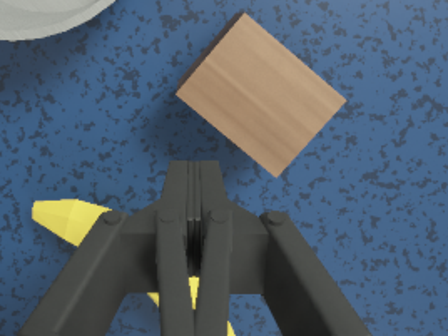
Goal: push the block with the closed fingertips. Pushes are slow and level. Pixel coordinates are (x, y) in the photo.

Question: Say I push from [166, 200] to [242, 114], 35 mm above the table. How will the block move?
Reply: It slides along with almost no turn.
